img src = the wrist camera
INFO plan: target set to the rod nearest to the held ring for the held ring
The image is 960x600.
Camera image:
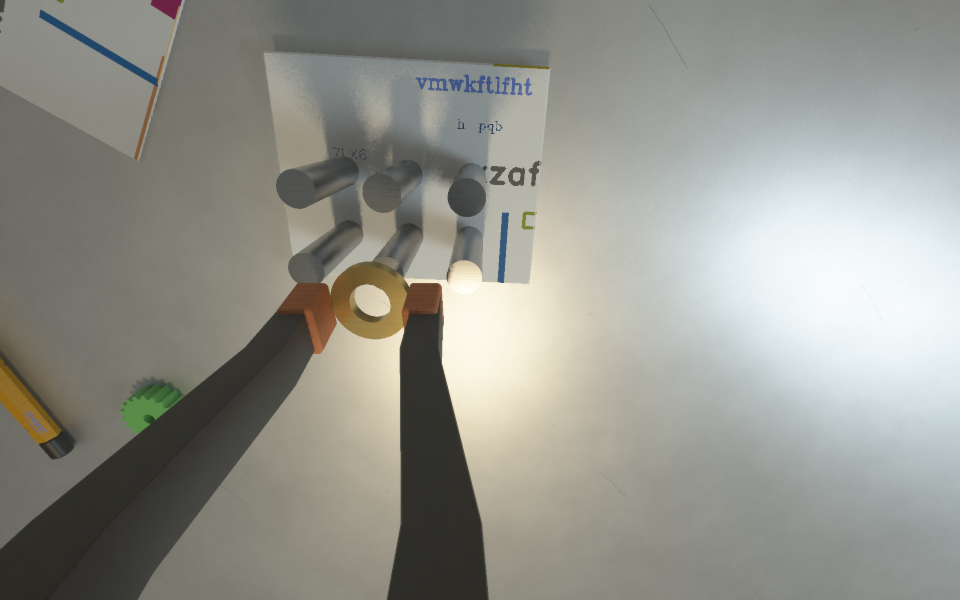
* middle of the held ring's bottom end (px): [374, 298]
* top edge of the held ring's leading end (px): [370, 261]
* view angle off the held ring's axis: 29°
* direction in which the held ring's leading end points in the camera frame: [0.06, -0.40, 0.92]
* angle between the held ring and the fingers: 10°
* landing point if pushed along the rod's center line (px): [383, 283]
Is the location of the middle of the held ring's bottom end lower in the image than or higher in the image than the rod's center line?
lower
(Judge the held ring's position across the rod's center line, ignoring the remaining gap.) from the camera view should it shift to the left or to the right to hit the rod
to the right
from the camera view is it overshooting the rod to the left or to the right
to the left
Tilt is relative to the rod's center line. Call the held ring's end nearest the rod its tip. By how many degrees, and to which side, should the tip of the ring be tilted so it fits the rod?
4° to the left
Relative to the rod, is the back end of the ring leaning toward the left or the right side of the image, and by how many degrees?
Toward the left side, 4 degrees
